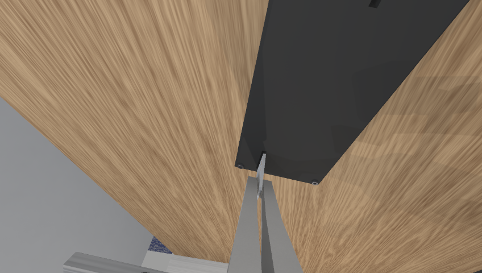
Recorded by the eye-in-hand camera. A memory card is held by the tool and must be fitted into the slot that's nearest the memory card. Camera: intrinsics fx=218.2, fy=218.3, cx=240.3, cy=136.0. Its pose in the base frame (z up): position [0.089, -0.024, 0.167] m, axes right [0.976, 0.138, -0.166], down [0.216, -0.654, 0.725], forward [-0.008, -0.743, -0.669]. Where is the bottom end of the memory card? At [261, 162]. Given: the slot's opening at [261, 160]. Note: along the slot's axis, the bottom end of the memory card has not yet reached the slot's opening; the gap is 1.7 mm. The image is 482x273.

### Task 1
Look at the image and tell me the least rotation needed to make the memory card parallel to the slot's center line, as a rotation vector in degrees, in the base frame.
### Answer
[0, 0, 0]

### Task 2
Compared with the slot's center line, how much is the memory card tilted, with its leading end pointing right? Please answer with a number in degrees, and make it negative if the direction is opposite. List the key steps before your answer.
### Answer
Leading end at [261, 162]
30 mm back along its center line: [257, 195]
If it were straight, that would be at [257, 195]
The difference has a component of 0.0 px left
At about 1.39 px/mm, that's 0.0 / 1.39 = 0.0 mm
Its tail end leans asin(0.0 / 30) = 0° that way
So: 0

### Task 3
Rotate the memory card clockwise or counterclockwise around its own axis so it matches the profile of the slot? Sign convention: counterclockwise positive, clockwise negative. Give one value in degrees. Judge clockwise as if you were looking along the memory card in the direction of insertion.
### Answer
0

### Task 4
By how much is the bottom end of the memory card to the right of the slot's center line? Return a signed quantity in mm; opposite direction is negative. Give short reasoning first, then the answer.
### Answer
Leading end at [261, 162], slot at [261, 160]
Gap along the axis ≈ 1.7 mm
Pushed straight in, it lands at [261, 160]
Its miss has a component of 0.6 px right
Scale that way ≈ 1.23 px/mm
Offset = 0.6 / 1.23 = 0.5 mm
So: 0.5

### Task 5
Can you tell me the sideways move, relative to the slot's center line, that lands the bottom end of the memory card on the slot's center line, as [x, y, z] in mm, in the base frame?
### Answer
[-0.5, 0.1, 0.0]
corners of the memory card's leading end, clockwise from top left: [263, 153], [266, 153], [259, 170], [257, 169]
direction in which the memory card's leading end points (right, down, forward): [0.17, -0.73, 0.67]
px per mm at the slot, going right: 1.2
